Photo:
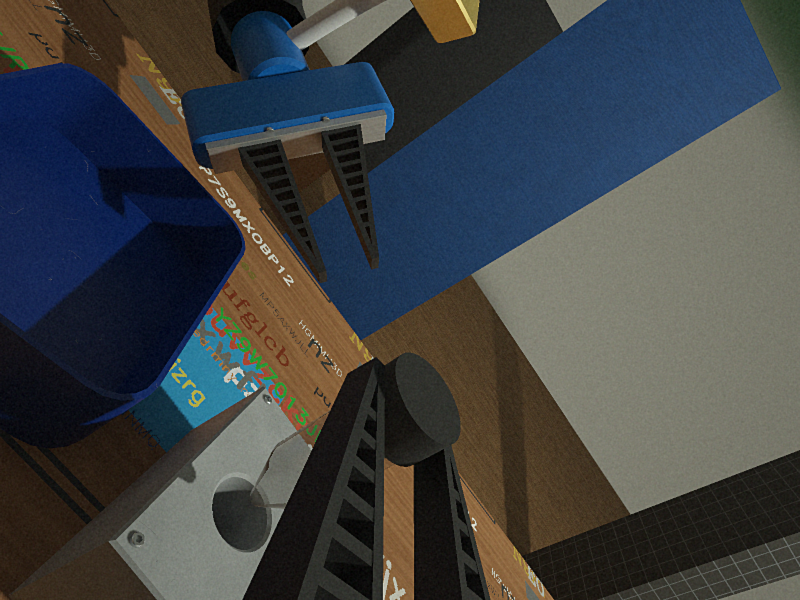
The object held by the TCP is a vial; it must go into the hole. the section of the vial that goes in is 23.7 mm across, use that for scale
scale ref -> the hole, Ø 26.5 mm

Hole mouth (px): x=243, y=510
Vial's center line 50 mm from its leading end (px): x=361, y=436
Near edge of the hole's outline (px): x=218, y=524
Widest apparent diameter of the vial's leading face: 18 px
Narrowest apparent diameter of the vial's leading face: 14 px
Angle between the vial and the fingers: 86°
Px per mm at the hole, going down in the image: 2.8
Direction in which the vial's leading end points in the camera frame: [-0.75, 0.53, 0.41]
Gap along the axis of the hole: 17.0 mm
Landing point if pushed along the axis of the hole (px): x=222, y=515
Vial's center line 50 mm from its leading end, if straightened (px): x=373, y=437
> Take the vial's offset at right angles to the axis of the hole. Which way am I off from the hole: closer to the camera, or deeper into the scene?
Closer to the camera.
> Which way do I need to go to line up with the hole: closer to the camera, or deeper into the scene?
Deeper into the scene.
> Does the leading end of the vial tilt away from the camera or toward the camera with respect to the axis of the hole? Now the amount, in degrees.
Away, 6°
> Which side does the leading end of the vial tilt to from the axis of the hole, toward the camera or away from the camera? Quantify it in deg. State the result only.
Away, 6°
